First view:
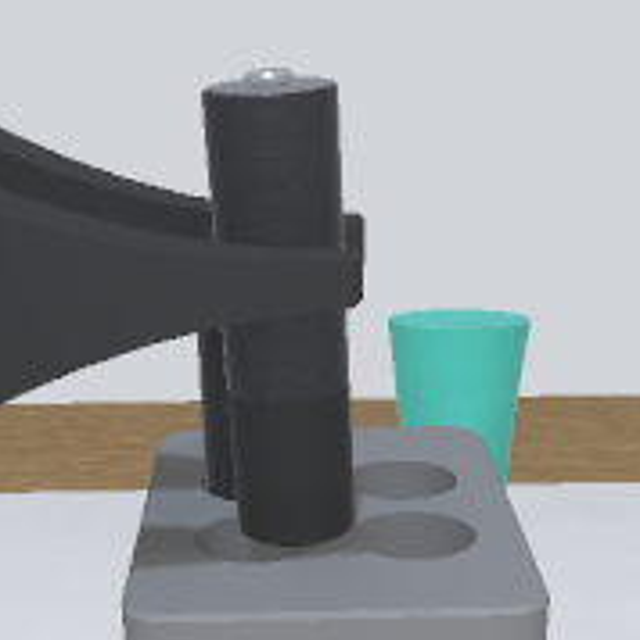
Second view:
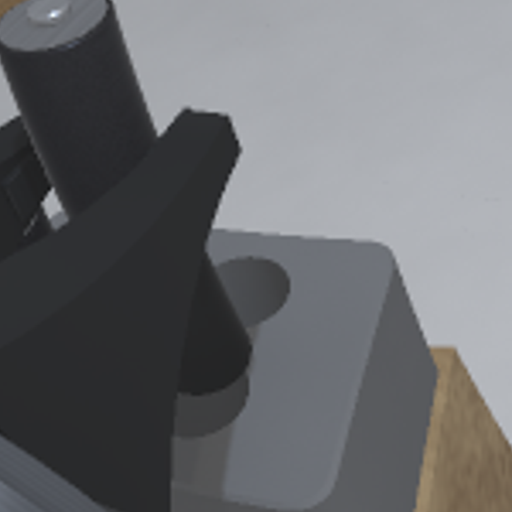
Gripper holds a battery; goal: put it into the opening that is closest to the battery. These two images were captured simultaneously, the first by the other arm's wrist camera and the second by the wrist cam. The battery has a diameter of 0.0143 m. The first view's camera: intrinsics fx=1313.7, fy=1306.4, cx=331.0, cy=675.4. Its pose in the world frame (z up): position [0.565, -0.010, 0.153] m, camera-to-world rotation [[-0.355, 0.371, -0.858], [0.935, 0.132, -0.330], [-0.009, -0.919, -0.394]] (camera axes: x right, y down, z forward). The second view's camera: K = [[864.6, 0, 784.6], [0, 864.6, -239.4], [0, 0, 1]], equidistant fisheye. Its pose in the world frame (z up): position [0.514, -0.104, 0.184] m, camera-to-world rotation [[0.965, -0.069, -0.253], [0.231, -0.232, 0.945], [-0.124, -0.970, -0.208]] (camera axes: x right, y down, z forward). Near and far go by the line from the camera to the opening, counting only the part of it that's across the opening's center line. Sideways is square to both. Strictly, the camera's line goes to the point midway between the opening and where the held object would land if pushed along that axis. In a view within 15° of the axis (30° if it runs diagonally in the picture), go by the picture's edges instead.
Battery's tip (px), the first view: (297, 524)
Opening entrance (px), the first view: (255, 537)
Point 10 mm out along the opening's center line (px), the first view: (253, 461)
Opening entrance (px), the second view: (194, 392)
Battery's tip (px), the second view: (202, 355)
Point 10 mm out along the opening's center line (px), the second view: (162, 339)
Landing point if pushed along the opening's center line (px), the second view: (208, 364)
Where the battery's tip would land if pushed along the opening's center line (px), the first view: (297, 537)
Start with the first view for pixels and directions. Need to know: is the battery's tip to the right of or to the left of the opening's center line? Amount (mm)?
Right, 5.1 mm
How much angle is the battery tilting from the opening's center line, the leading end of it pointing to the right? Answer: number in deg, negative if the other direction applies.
2
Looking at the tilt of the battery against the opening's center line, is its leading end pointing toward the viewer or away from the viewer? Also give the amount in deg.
Away, 1°
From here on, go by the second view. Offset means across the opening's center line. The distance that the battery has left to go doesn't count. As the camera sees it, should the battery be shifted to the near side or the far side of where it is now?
the near side
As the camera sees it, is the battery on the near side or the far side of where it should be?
the far side
